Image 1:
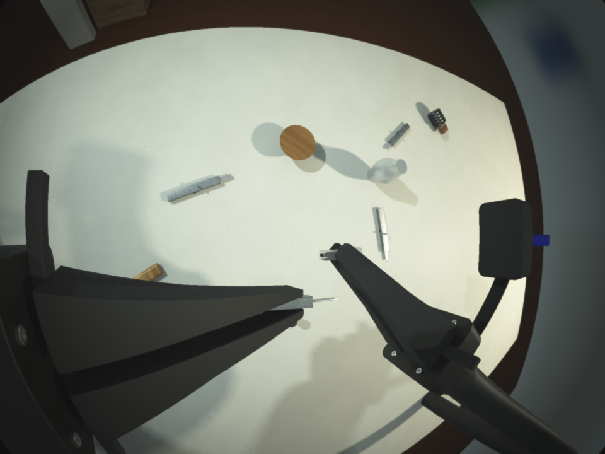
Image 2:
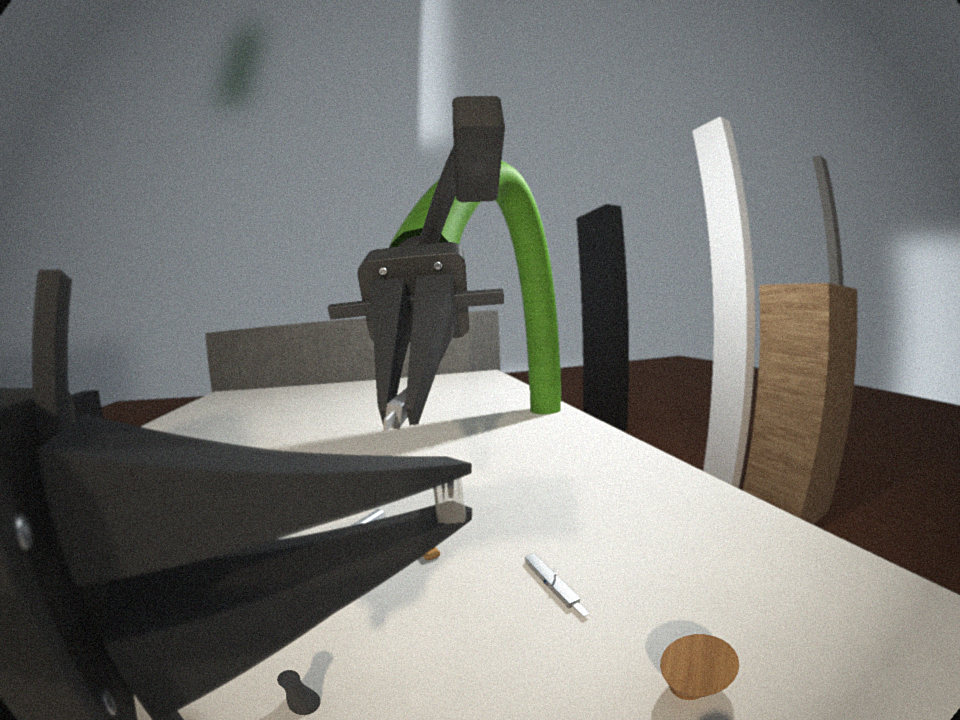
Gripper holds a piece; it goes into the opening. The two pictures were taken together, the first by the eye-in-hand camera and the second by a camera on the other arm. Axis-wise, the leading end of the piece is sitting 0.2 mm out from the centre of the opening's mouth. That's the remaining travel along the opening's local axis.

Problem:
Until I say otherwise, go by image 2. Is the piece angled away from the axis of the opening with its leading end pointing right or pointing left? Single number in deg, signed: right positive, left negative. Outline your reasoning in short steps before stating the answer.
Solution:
Leading end at (385, 425)
30 mm back along its center line: (401, 407)
If it were straight, that would be at (399, 406)
The difference has a component of 2.5 px right
At about 2.42 px/mm, that's 2.5 / 2.42 = 1.0 mm
Its back end leans asin(1.0 / 30) = 2° that way, so its leading end points left
=> -2
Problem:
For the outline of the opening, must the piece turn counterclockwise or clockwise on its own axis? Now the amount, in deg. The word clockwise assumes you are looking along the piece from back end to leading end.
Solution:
Clockwise, 14°
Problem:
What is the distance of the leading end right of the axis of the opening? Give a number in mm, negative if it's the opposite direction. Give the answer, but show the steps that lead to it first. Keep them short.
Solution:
Leading end at (385, 425), opening at (451, 473)
Gap along the axis ≈ 0.2 mm
Pushed straight in, it lands at (384, 425)
Its miss has a component of 77.8 px left
Scale that way ≈ 2.99 px/mm
Offset = 77.8 / 2.99 = 26.0 mm
=> -26.0
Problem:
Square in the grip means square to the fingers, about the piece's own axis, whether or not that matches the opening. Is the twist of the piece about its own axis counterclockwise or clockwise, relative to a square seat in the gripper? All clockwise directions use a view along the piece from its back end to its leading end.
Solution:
Counterclockwise
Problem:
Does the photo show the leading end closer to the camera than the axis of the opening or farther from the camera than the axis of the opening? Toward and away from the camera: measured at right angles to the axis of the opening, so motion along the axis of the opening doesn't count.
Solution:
Closer
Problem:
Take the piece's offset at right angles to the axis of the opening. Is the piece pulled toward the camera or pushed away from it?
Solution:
pulled
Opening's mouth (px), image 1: (321, 255)
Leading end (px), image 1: (334, 298)
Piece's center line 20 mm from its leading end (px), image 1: (297, 302)
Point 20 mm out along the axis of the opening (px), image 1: (288, 257)
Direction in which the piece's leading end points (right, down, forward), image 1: [0.95, 0.02, 0.30]
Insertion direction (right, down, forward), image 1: [0.95, -0.01, 0.32]
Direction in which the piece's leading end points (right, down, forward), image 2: [0.04, 0.07, -1.00]
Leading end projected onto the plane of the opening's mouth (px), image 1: (335, 298)
